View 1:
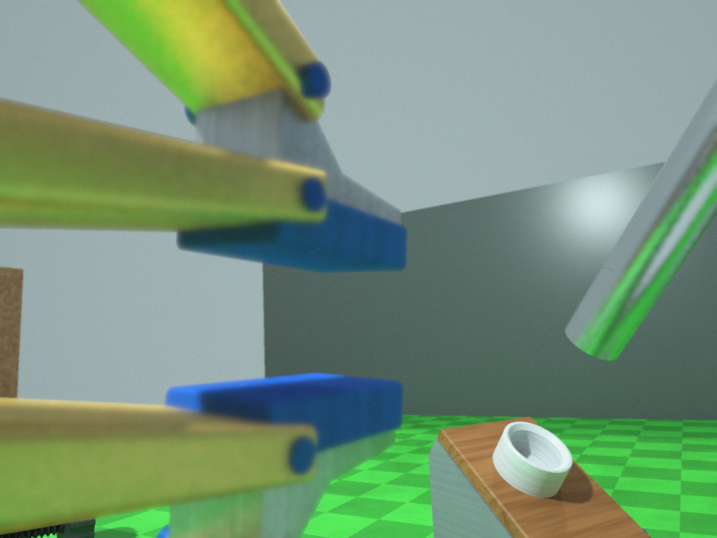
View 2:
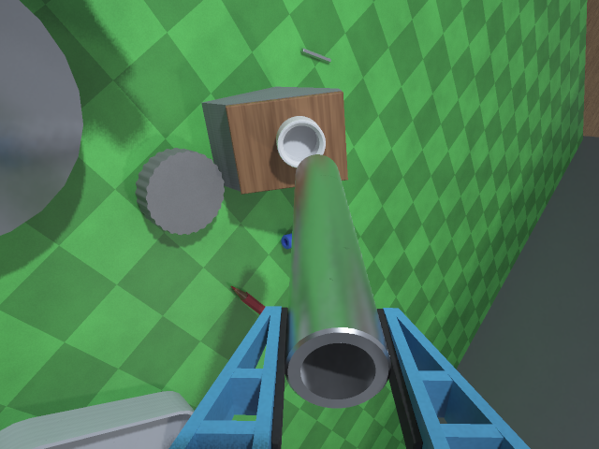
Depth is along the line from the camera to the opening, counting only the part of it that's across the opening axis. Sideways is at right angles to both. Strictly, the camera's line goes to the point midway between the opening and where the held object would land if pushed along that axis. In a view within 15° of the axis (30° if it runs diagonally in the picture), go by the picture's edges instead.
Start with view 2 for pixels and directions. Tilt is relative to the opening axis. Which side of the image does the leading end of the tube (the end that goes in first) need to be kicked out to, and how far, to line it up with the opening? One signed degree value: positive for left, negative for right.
6°
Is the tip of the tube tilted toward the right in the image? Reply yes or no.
yes
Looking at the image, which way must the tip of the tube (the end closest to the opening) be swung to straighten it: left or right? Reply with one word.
left
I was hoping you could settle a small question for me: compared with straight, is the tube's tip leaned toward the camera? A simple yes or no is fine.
No
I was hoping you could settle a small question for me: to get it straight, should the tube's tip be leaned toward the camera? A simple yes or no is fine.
Yes
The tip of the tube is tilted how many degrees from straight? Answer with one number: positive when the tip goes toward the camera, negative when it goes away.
-3°
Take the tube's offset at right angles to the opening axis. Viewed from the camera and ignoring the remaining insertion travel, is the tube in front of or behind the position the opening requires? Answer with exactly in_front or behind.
behind
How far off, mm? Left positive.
-0.7 mm
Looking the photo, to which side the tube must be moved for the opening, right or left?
Left
